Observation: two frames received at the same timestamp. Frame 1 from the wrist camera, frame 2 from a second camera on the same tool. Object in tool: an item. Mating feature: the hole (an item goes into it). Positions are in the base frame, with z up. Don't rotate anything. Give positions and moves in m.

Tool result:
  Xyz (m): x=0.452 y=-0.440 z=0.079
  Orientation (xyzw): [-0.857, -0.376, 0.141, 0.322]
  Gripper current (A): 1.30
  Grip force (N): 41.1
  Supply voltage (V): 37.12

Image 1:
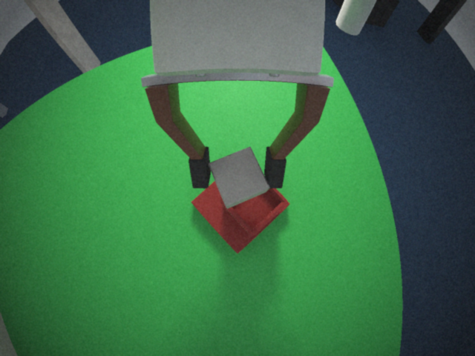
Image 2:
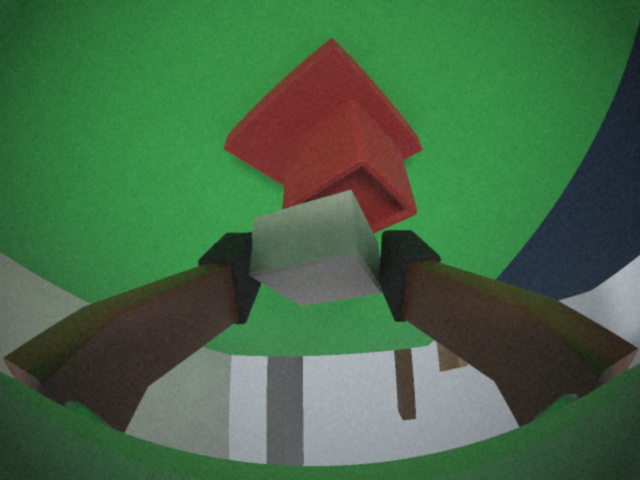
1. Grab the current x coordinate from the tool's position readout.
0.452 m
